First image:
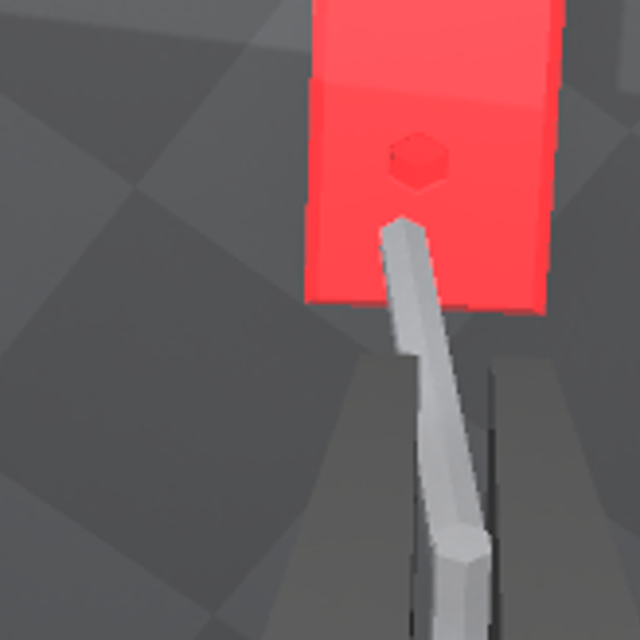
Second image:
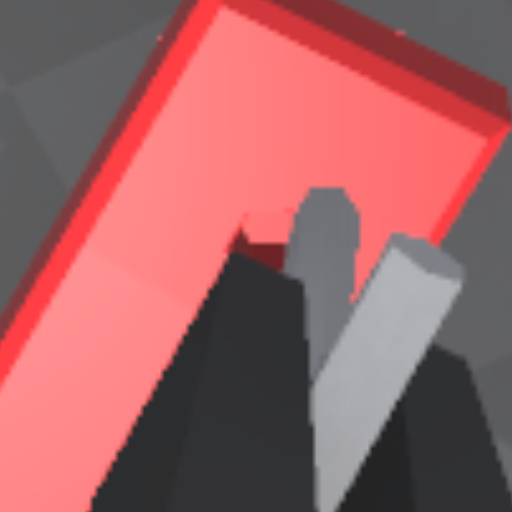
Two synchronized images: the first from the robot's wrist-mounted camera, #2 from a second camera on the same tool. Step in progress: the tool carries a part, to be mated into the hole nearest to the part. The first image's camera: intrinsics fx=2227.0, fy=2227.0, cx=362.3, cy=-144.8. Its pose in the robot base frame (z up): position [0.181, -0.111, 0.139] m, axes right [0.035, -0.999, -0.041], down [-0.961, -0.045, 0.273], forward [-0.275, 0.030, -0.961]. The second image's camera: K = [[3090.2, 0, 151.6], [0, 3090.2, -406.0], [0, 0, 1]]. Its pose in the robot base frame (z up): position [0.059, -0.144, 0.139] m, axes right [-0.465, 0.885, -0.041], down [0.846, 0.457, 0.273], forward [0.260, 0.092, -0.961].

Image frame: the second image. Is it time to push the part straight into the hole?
No. Tilt the part's back end 4 degrees right and 8 degrees farther from the camera, pivoting on its tip. Move the part 2.7 mm left and 3.1 mm farther from the camera. Then guide it straight in.

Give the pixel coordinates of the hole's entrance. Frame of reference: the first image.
(417, 163)

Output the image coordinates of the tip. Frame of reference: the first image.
(401, 237)

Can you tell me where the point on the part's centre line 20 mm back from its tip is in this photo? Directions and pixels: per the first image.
(434, 422)

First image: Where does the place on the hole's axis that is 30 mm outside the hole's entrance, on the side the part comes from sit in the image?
(408, 397)

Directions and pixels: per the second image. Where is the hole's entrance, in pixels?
(271, 248)

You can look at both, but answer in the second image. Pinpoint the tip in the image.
(327, 216)

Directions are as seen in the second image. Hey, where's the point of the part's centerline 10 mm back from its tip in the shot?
(316, 293)

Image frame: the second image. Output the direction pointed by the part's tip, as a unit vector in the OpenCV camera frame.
[0.11, -0.14, 0.98]

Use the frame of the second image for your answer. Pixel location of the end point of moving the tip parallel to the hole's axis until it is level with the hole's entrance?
(326, 190)

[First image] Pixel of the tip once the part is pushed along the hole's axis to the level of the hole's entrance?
(402, 219)

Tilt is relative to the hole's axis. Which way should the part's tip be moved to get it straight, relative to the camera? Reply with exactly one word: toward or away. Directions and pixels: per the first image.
away

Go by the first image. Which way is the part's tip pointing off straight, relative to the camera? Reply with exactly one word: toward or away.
toward
